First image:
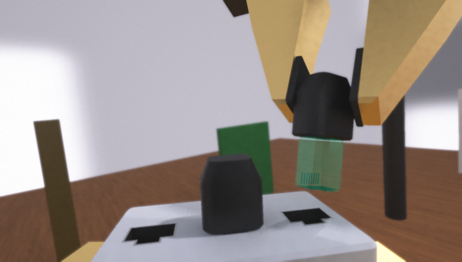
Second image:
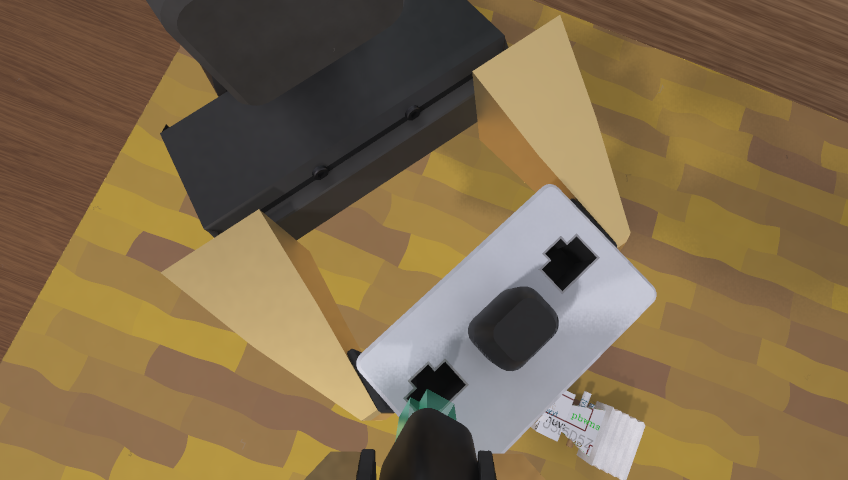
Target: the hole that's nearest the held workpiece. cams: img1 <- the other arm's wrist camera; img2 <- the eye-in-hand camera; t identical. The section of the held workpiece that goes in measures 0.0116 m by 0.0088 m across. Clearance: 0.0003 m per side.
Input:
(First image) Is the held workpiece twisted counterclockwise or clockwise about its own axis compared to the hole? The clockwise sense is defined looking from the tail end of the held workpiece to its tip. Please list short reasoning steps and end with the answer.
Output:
Across its tip, its midline runs from [307, 184] to [329, 190]
Matched to the hole, that would run from [310, 185] to [325, 190]
So it's rolled about 18° counterclockwise
Answer: Counterclockwise
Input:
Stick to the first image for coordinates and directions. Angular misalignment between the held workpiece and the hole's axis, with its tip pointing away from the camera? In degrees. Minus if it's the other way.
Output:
-10
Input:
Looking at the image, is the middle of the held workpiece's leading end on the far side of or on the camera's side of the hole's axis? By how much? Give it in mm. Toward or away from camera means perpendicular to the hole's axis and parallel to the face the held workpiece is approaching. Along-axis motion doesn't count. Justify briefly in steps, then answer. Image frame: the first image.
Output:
Tip at [317, 187], hole at [305, 214]
Gap along the axis ≈ 7.3 mm
Pushed straight in, it lands at [317, 211]
Its miss has a component of 4.8 px away from the camera
Scale that way ≈ 1.37 px/mm
Offset = 4.8 / 1.37 = 3.5 mm
Answer: Far side, 3.5 mm
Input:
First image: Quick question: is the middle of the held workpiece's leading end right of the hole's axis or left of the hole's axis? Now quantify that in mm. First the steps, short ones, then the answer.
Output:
Tip at [317, 187], hole at [305, 214]
Gap along the axis ≈ 7.3 mm
Pushed straight in, it lands at [317, 211]
Its miss has a component of 12.2 px right
Scale that way ≈ 3.51 px/mm
Offset = 12.2 / 3.51 = 3.5 mm
Answer: Right, 3.5 mm
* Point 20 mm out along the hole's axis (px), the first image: [304, 147]
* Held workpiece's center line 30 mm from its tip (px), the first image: [325, 89]
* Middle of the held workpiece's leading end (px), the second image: [427, 419]
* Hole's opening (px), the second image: [436, 391]
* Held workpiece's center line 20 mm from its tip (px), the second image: [426, 471]
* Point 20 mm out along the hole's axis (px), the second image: [442, 411]
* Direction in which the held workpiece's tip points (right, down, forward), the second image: [0.00, -0.04, 1.00]
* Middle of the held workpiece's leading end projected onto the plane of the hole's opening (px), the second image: [426, 411]
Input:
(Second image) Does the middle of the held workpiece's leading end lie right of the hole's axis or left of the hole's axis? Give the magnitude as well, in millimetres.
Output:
Left, 2.3 mm
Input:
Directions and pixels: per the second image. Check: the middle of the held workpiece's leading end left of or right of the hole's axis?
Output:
Left
